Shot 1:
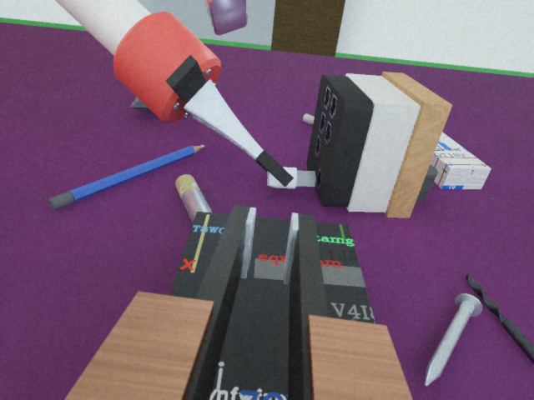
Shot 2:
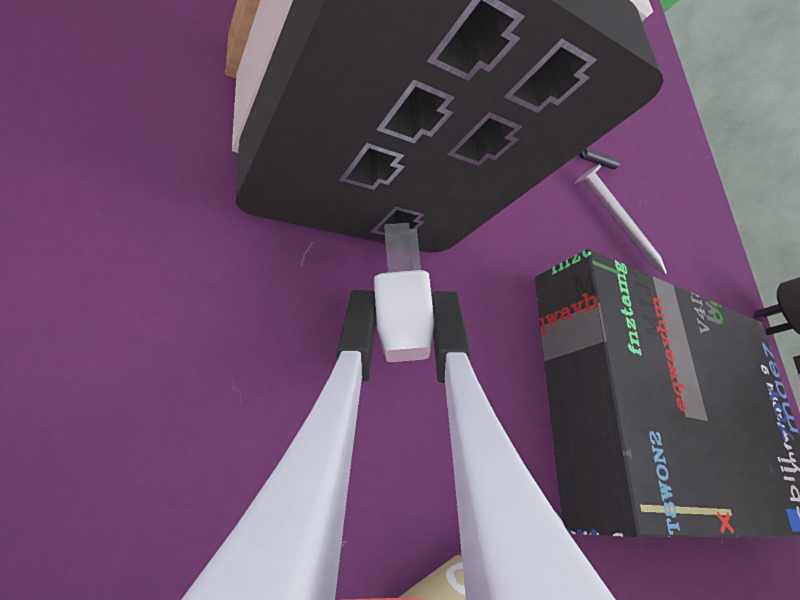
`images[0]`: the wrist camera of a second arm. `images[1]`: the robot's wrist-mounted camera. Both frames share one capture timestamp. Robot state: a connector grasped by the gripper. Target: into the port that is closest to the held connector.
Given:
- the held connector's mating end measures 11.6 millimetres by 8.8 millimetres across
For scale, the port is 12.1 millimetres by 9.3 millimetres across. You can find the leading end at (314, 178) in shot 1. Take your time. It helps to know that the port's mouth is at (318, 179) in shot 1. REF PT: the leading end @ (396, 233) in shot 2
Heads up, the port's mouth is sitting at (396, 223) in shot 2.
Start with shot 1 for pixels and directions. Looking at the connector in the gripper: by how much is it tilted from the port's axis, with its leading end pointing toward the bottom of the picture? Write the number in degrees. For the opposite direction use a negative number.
0
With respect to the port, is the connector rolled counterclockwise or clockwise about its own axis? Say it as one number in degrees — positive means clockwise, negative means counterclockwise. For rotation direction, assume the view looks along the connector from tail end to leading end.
-32
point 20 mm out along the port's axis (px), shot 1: (292, 178)
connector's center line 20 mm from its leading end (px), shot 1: (288, 178)
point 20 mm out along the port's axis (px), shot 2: (402, 288)
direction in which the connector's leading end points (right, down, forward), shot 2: [-0.08, -0.93, 0.36]
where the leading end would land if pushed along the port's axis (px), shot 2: (396, 223)
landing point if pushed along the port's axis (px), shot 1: (318, 179)
